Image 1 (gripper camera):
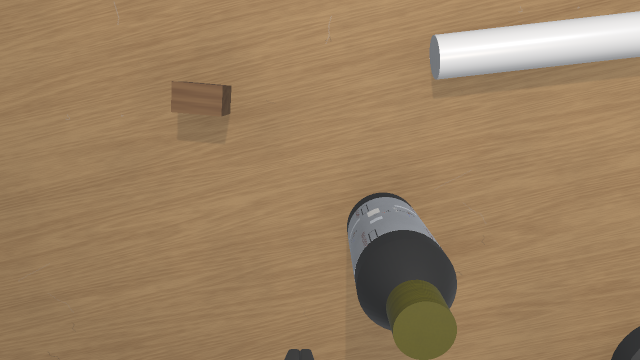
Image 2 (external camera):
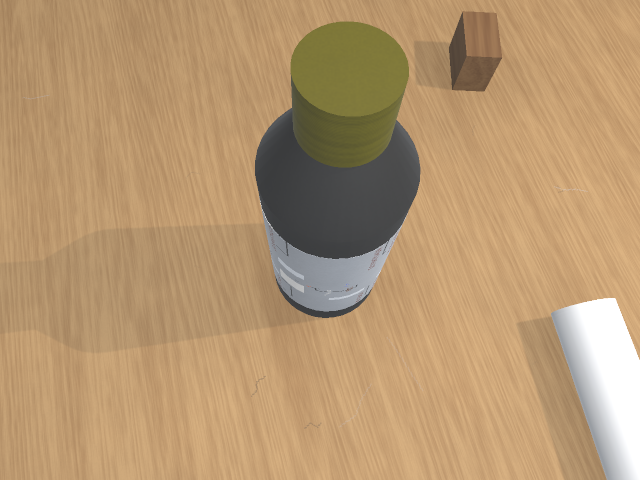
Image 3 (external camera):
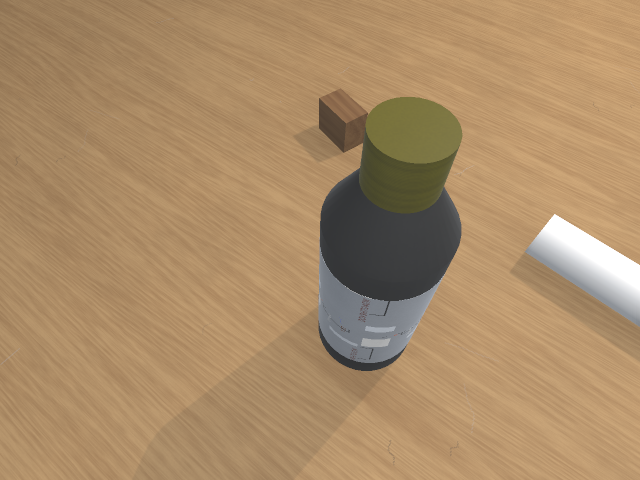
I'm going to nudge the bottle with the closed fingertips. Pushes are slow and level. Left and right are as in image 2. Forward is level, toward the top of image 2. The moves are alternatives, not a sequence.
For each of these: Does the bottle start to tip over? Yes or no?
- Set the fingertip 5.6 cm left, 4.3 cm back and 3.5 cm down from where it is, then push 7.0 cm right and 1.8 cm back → Yes
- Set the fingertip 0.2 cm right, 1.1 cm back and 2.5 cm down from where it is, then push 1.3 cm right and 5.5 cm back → Yes
